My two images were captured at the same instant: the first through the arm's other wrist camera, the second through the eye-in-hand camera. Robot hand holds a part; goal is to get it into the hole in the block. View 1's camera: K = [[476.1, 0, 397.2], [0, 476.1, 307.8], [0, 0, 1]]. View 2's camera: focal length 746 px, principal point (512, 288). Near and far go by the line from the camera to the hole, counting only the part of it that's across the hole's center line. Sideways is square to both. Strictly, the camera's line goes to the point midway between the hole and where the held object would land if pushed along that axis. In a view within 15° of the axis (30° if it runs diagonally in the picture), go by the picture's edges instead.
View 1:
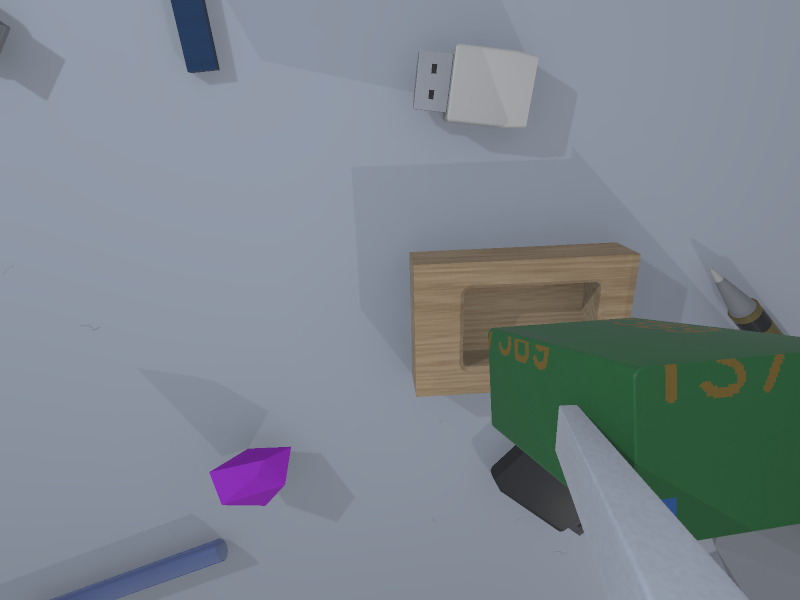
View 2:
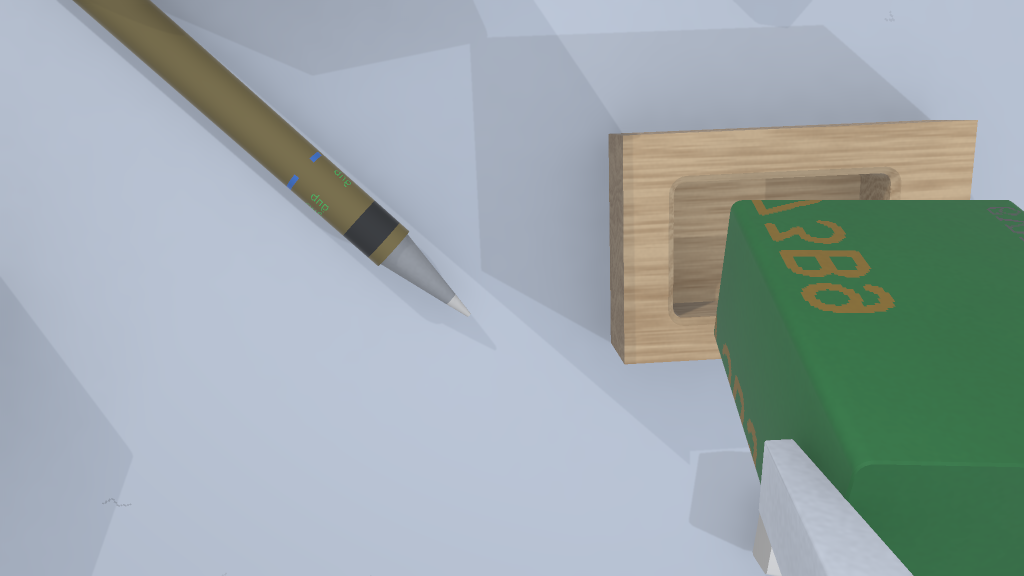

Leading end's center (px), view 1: (565, 371)
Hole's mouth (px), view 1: (531, 327)
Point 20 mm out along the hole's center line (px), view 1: (556, 357)
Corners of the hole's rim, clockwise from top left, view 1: (465, 290), (604, 283), (593, 361), (463, 369)
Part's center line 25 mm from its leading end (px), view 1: (630, 395)
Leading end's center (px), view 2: (854, 273)
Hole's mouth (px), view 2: (783, 247)
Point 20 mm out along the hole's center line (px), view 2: (833, 268)
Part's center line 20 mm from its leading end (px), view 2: (905, 349)
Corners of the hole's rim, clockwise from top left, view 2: (675, 183), (895, 173), (885, 308), (674, 320)
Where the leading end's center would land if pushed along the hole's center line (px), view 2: (783, 244)
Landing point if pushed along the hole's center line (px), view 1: (531, 328)
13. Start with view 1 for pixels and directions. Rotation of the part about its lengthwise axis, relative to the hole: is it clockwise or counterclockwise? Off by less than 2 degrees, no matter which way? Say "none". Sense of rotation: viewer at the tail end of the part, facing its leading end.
none
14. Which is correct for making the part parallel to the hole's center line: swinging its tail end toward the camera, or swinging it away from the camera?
Away
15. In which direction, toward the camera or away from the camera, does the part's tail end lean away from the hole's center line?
Toward
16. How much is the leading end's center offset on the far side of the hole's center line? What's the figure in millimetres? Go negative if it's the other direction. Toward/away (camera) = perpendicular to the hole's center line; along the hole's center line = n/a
0.4
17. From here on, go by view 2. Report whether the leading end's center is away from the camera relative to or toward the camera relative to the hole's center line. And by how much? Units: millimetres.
0.2 mm toward
